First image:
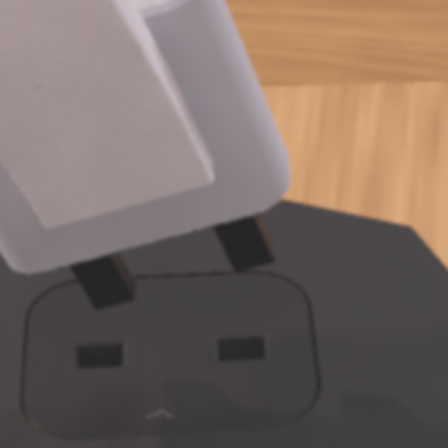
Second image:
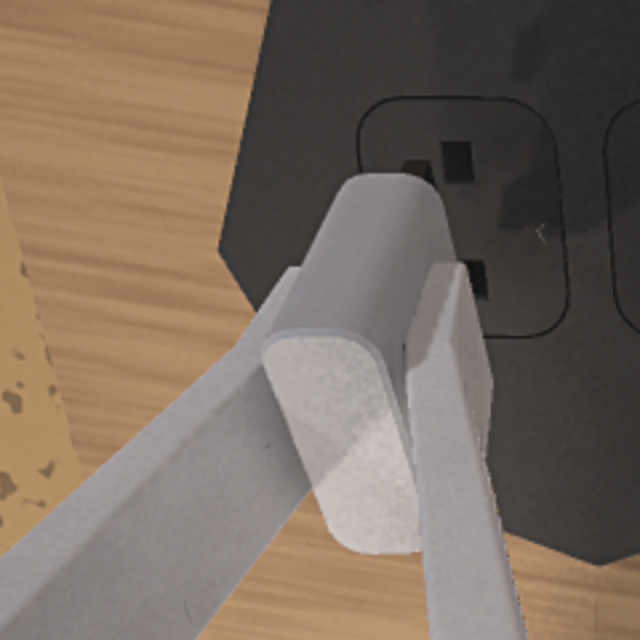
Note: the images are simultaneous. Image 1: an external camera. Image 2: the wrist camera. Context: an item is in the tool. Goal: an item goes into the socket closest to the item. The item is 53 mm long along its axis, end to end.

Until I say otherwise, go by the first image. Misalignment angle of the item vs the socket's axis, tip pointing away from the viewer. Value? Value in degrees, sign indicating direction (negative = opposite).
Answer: 4
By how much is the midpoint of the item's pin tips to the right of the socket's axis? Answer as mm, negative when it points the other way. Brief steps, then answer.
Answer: Tip at (185, 279), socket at (171, 350)
Gap along the axis ≈ 14.6 mm
Pushed straight in, it lands at (189, 349)
Its miss has a component of 18.9 px to the right
Scale that way ≈ 6.45 px/mm
Offset = 18.9 / 6.45 = 2.9 mm
Final answer: 2.9
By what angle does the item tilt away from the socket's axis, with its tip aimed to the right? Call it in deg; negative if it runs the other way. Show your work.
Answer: Tip at (185, 279)
10 mm back along its center line: (162, 234)
If it were straight, that would be at (182, 228)
The difference has a component of 20.4 px to the left
At about 6.9 px/mm, that's 20.4 / 6.9 = 3.0 mm
Its tail end leans asin(3.0 / 10) = 17° that way, so its tip points to the right
Final answer: 17
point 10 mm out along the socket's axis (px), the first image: (167, 303)
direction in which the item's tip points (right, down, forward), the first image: [0.23, 0.63, 0.74]
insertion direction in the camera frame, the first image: [-0.05, 0.73, 0.68]
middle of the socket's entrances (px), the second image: (464, 222)
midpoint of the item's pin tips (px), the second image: (436, 231)
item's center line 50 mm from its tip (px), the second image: (359, 438)
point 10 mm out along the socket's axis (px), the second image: (447, 239)
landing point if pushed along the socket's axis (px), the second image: (463, 206)
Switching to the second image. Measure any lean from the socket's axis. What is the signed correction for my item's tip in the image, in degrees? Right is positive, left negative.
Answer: 4°
